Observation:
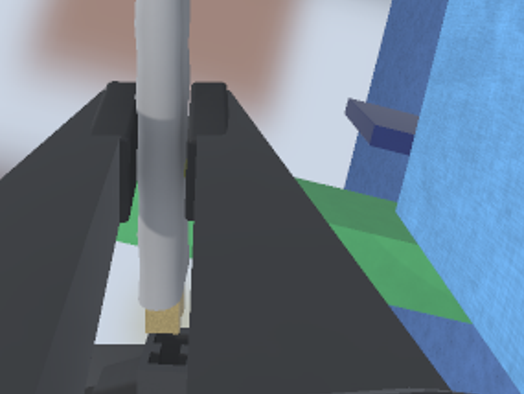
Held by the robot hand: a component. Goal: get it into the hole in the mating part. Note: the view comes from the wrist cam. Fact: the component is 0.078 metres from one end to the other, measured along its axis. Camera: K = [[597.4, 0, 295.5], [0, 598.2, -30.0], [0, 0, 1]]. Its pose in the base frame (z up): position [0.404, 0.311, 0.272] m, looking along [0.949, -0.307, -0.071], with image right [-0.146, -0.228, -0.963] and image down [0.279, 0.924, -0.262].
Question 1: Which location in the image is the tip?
(165, 321)

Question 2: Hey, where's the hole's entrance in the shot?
(170, 348)

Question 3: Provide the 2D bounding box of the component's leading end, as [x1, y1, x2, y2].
[146, 309, 183, 334]

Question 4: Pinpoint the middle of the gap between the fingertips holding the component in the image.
(167, 117)

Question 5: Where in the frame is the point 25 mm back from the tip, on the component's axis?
(165, 220)

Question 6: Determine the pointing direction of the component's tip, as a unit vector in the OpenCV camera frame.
[-0.03, 0.98, 0.18]

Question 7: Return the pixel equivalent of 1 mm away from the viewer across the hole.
3.7

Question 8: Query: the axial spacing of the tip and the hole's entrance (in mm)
6

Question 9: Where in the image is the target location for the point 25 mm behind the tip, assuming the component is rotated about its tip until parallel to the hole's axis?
(167, 223)

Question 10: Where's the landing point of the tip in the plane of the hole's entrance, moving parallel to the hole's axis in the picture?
(165, 342)

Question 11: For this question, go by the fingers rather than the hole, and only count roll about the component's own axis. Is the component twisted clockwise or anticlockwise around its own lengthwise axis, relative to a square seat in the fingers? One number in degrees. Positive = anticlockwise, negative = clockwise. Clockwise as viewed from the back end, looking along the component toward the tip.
-6.5

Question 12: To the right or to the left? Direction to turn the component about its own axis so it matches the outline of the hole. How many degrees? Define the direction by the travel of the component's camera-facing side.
1.7° left

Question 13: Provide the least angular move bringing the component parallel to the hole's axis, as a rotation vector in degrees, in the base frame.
[1, -1, -3]

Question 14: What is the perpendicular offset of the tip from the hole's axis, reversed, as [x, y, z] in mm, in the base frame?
[-1.5, 0.5, -1.5]

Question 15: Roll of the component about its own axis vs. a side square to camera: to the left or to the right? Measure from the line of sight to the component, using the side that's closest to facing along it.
Left

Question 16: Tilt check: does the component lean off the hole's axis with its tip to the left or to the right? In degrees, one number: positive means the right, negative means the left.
1.4

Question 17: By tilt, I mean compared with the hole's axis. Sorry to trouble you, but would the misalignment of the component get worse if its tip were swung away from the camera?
No

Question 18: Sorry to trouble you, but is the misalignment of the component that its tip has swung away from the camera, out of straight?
No

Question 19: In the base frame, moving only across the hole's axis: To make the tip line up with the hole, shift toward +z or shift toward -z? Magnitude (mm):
2 mm -z

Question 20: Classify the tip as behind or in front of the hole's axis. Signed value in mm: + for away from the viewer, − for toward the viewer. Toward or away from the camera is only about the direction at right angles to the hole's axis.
2

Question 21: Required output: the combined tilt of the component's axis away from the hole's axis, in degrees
3.3
